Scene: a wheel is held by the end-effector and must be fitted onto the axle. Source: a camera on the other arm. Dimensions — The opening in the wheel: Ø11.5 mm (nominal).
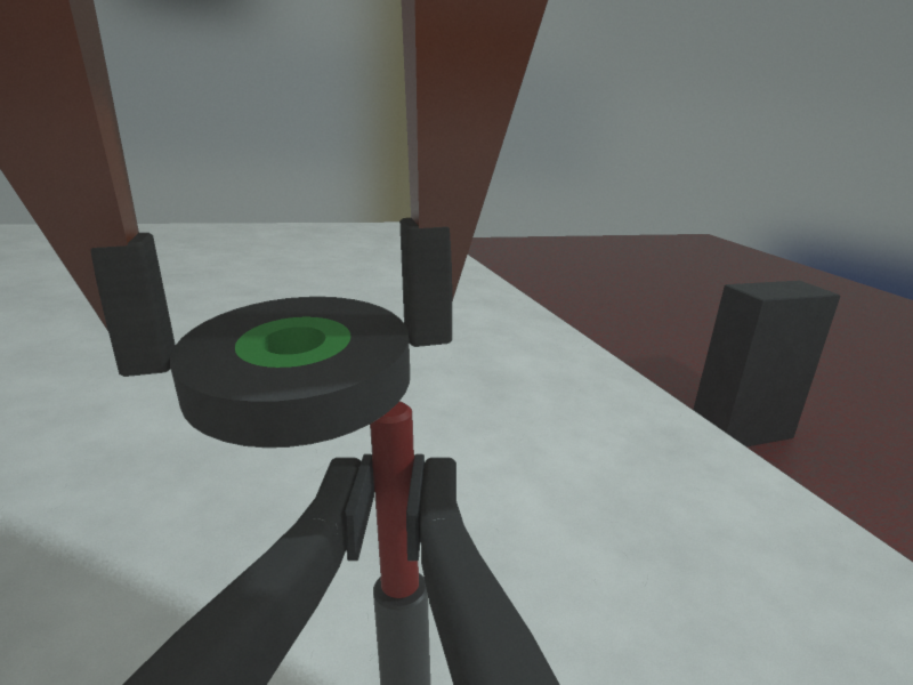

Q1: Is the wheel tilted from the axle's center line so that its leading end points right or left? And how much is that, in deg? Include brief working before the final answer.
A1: Leading end at (299, 383)
10 mm back along its center line: (293, 336)
If it were straight, that would be at (293, 335)
The difference has a component of 0.4 px left
At about 5.61 px/mm, that's 0.4 / 5.61 = 0.1 mm
Its back end leans asin(0.1 / 10) = 1° that way, so its leading end points right
Answer: 1° right
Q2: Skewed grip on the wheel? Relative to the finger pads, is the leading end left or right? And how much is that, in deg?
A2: 1° right
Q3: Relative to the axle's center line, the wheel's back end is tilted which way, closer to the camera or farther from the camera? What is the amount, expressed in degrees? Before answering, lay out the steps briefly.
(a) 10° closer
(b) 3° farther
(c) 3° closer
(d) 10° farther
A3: If it were straight, the wheel would be seen about 64° from end-on
It's seen about 61° from end-on
Its back end leans 64 - 61 = 3° closer to the camera, so its leading end points farther from the camera
Answer: c
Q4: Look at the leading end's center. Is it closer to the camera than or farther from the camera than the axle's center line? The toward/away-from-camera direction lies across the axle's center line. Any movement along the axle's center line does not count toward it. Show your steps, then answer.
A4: Leading end at (299, 383), axle at (390, 408)
Gap along the axis ≈ 12.8 mm
Pushed straight on, it lands at (306, 441)
Its miss has a component of 24.1 px closer to the camera
Scale that way ≈ 2.43 px/mm
Offset = 24.1 / 2.43 = 9.9 mm
Answer: Closer
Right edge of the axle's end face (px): (407, 406)
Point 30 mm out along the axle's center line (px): (383, 276)
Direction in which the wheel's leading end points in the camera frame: [0.00, 0.89, 0.45]
